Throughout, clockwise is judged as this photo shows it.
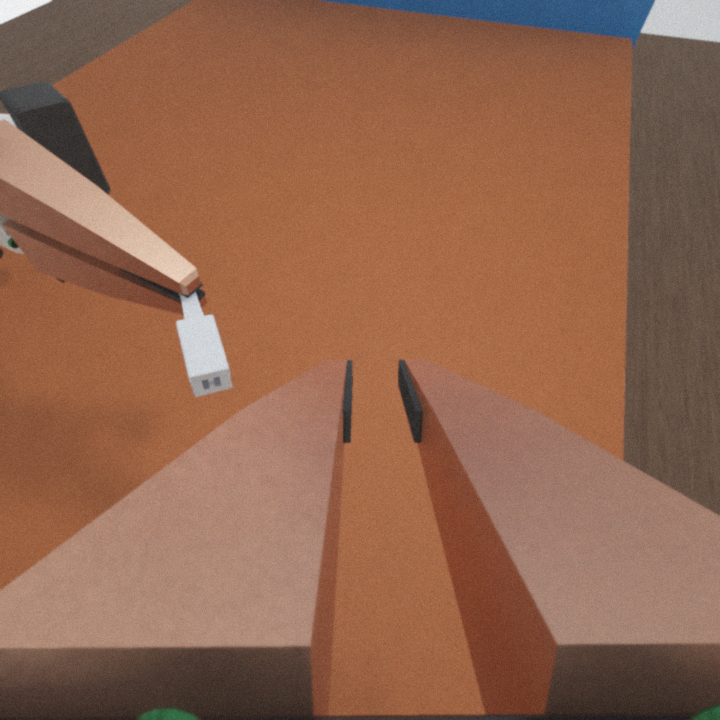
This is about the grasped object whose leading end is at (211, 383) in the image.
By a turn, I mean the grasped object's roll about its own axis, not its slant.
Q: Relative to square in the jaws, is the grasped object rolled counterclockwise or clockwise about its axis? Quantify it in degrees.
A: clockwise, 5°
